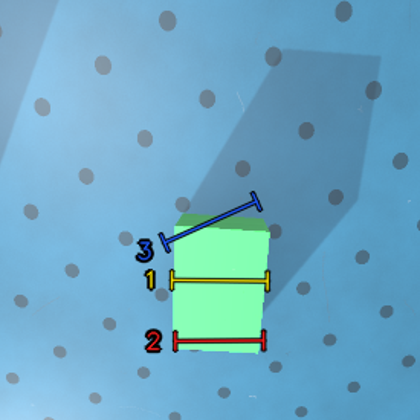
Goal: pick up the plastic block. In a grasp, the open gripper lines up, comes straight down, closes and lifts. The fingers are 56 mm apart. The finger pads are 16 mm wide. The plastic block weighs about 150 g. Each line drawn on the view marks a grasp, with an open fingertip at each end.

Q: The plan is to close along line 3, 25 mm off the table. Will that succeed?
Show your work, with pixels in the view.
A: Open fingertips: (164, 242) and (256, 201)
Way in: clear.
The fingers overlap it by 25 mm from their tips.
They meet a corner or a slope.
That's too steep for friction to hold.
Answer: No
